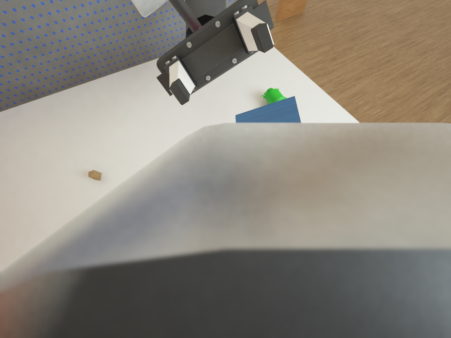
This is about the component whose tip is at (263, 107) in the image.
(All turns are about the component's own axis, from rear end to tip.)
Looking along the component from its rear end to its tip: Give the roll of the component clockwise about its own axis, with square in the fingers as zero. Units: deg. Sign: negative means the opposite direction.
-25
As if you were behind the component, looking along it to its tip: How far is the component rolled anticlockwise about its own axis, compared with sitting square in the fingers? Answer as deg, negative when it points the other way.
25
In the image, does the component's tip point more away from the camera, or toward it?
Away
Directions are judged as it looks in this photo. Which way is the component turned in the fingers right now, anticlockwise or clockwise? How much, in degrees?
25 degrees anticlockwise
